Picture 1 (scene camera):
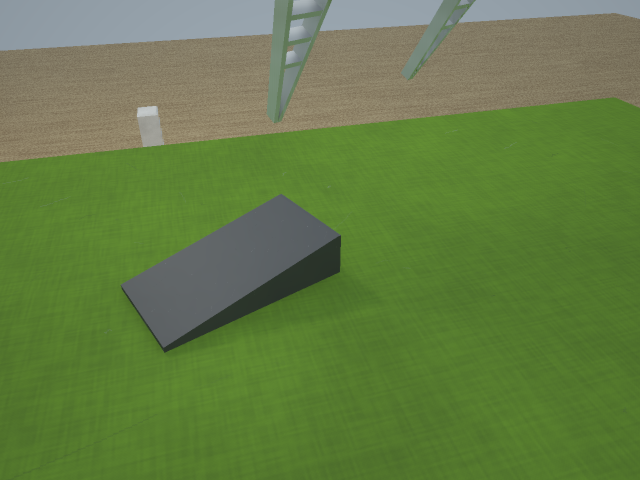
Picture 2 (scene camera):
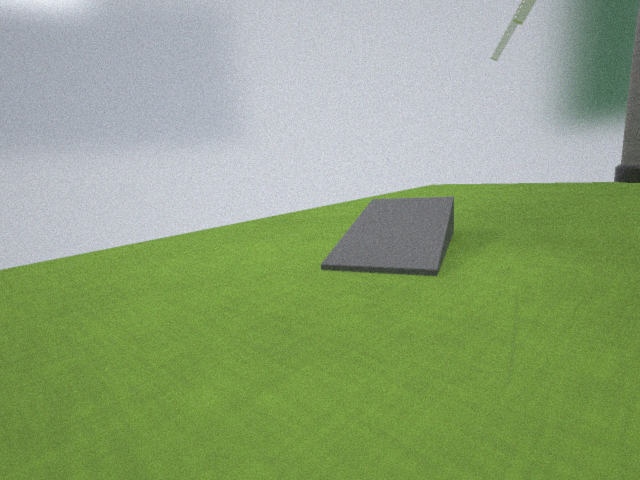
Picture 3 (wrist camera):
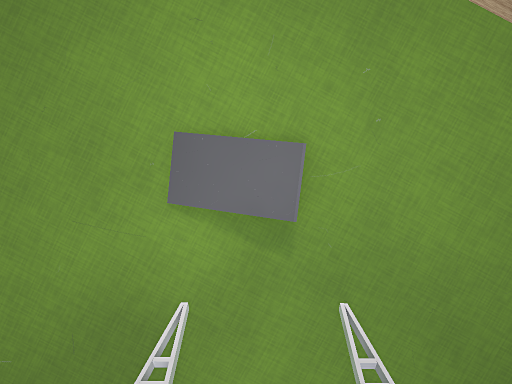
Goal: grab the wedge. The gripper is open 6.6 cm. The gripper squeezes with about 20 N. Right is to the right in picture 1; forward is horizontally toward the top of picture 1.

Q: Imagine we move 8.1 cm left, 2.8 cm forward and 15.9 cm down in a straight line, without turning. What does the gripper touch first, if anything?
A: The wedge
